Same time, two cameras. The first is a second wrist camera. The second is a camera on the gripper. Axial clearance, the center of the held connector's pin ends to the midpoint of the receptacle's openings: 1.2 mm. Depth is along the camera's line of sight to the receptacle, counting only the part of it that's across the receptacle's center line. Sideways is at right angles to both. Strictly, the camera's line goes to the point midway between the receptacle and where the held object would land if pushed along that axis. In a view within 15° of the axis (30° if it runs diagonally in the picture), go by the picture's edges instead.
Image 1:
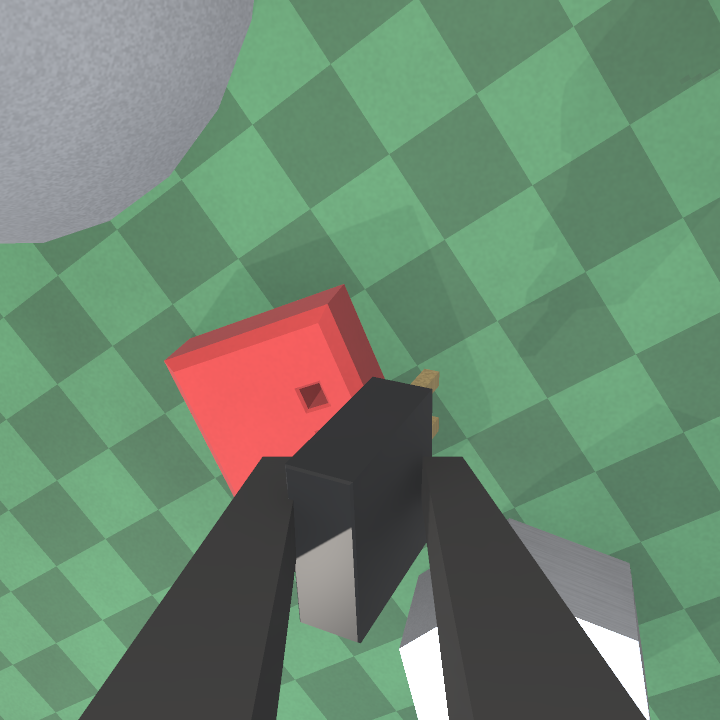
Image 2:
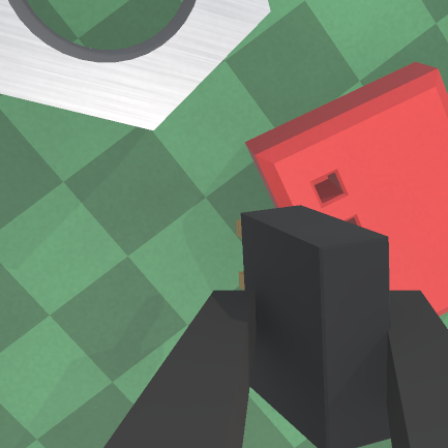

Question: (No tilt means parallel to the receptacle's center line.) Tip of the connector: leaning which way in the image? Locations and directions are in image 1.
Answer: Right

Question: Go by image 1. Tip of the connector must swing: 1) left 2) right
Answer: 1

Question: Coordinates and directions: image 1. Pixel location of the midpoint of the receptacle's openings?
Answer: [332, 439]

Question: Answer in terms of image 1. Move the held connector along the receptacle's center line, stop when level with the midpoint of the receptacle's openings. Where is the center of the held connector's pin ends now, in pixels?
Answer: [432, 419]

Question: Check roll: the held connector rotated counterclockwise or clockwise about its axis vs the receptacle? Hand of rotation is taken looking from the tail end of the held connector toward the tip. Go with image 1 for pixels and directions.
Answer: Clockwise

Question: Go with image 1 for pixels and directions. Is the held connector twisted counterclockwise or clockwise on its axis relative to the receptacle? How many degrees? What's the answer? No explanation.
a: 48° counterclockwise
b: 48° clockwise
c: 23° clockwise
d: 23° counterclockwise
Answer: c

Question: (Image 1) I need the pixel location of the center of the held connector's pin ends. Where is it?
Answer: [431, 422]

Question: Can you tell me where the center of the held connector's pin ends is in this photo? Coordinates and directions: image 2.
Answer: [246, 278]

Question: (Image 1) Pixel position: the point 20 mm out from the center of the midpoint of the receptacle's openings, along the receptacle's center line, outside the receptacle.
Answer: [296, 505]

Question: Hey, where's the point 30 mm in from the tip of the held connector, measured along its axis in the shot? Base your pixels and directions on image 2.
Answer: [339, 336]

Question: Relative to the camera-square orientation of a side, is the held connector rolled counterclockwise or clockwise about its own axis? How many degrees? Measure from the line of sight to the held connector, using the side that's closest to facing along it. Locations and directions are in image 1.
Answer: Counterclockwise, 32°

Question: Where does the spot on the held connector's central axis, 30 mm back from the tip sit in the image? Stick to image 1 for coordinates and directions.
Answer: [340, 536]

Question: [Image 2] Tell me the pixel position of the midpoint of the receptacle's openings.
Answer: [348, 233]

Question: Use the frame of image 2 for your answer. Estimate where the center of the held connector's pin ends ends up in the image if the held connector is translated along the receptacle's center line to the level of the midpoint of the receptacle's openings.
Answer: [245, 275]

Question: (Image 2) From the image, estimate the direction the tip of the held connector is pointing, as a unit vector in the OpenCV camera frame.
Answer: [-0.45, -0.15, 0.88]

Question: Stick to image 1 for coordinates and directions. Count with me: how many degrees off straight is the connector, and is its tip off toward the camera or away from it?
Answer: 9 degrees, toward the camera.

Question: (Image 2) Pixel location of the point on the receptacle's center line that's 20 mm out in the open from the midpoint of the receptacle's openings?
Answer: [387, 276]

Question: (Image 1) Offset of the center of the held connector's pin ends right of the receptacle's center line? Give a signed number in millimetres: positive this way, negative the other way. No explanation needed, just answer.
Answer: 13.3

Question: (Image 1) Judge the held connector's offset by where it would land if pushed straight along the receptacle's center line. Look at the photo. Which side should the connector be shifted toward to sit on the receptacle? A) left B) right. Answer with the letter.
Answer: A

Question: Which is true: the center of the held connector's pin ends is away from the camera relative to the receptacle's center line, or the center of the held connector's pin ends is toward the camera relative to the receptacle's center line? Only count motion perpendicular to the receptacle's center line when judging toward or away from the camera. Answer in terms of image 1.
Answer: Toward

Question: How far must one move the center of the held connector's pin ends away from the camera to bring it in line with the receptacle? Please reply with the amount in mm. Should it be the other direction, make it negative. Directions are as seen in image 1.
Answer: 11.0

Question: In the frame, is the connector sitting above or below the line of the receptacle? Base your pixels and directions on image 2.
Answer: Below

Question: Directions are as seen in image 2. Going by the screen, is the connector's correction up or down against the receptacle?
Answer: The correction is up on the screen.
